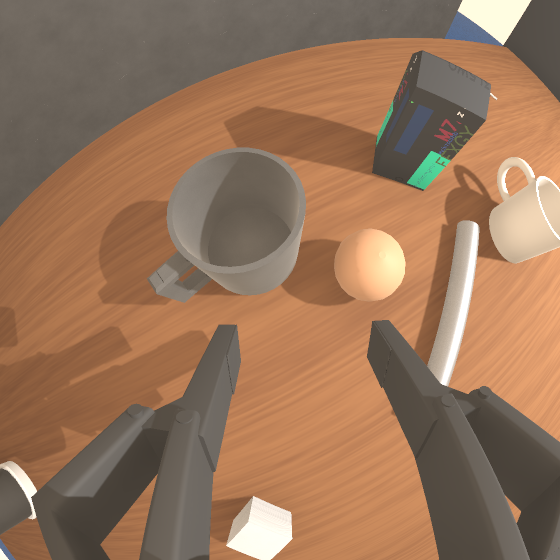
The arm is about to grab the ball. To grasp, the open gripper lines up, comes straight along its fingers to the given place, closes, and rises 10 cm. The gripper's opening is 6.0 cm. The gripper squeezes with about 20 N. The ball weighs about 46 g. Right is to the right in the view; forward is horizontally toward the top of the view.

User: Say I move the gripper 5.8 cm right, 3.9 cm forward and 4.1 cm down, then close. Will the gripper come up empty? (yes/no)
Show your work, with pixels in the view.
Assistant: Open fingertips: (342, 276) and (425, 275)
Their height above the table: 4.6 cm
Way in: clear.
The fingers overlap it by 0.3 cm from their tips.
They meet a corner or a slope.
That's too steep for friction to hold.
Answer: yes

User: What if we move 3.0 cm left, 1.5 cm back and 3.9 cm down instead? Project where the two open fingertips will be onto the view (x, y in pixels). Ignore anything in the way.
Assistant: (201, 362) and (299, 363)

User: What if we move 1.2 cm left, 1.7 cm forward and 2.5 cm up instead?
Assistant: (196, 301) and (357, 298)
